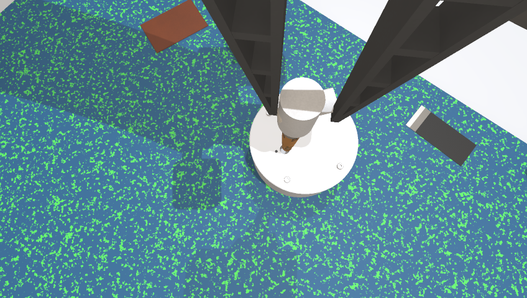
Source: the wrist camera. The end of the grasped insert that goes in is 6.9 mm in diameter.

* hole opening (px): (284, 149)
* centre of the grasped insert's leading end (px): (286, 146)
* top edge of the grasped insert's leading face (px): (286, 141)
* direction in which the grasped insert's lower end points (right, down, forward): [0.00, 0.21, 0.98]
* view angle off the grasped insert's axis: 13°
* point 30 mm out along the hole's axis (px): (287, 138)
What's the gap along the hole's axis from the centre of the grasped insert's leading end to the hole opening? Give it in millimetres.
Can't tell exactly when looking along the axis: roughly 4 to 26 mm. A look from the side would help.
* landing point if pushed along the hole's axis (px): (285, 152)
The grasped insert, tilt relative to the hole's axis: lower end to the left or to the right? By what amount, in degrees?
1° left
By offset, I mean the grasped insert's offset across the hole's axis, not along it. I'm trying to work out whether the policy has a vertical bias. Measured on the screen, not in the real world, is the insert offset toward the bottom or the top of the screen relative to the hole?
Bottom
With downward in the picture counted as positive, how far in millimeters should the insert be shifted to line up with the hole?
-2 mm
